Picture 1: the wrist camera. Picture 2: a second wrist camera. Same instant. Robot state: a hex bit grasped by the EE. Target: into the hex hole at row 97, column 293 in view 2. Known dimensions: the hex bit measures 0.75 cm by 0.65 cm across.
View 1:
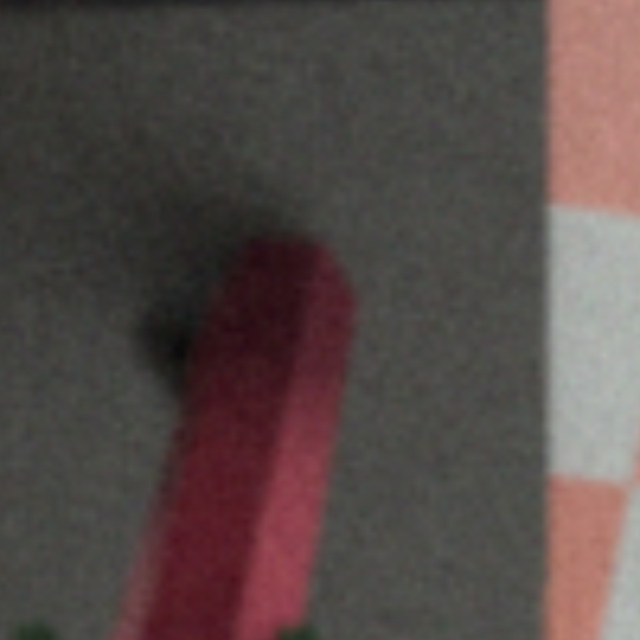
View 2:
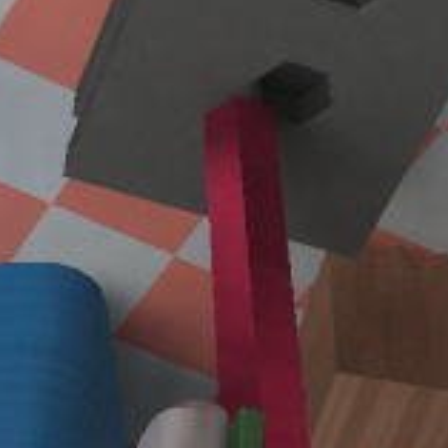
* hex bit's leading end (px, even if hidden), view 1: (286, 294)
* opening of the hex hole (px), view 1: (206, 340)
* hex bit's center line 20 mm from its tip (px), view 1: (247, 459)
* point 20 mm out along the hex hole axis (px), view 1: (186, 499)
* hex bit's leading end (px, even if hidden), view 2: (239, 122)
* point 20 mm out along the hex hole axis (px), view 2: (298, 251)
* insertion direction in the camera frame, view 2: [0.03, -0.53, 0.85]
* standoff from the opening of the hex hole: 0.002 m
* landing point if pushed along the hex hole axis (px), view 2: (239, 108)
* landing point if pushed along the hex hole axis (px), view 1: (287, 280)

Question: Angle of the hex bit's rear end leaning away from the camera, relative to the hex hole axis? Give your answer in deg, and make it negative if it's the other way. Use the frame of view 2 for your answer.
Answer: 0

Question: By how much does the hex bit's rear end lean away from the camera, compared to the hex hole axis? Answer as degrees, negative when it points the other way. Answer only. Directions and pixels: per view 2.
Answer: 0

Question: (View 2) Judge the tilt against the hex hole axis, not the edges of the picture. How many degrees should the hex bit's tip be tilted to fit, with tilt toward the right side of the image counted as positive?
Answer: 4°

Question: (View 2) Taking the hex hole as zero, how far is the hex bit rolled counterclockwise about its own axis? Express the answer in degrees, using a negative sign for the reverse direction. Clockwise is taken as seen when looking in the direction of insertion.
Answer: -3

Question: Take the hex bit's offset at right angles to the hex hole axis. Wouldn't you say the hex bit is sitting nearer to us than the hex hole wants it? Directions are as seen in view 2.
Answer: No

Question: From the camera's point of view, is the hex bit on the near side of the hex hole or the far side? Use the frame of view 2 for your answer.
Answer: The far side.
